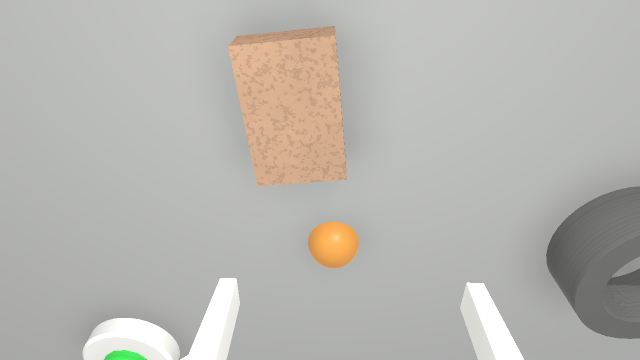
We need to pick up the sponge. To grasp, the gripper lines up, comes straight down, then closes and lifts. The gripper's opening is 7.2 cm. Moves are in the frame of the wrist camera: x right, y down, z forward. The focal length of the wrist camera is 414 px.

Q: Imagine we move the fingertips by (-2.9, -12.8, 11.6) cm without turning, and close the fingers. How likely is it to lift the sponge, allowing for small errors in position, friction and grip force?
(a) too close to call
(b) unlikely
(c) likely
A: b

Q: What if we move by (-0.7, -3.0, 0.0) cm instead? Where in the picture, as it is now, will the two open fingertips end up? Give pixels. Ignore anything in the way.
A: (218, 197) and (442, 200)

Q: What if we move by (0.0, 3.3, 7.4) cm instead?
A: (267, 316) and (411, 319)

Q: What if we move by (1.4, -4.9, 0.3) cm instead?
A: (283, 141) and (503, 144)

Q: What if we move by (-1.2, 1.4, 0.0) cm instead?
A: (200, 334) and (425, 338)
